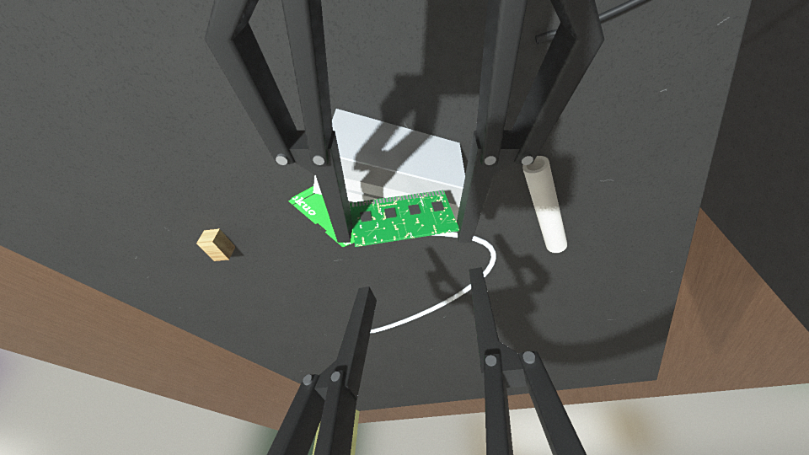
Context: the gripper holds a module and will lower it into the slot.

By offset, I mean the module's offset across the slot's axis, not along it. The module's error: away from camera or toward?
Toward the camera.
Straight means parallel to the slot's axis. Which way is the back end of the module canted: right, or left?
It's canted right.
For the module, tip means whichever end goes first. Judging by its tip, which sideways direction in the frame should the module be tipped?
Right
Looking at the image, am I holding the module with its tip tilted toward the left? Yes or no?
Yes
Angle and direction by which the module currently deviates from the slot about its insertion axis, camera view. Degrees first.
16° counterclockwise
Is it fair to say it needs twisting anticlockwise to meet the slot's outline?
No
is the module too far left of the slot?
no
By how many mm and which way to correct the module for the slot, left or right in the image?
11.1 mm left
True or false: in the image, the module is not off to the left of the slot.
True
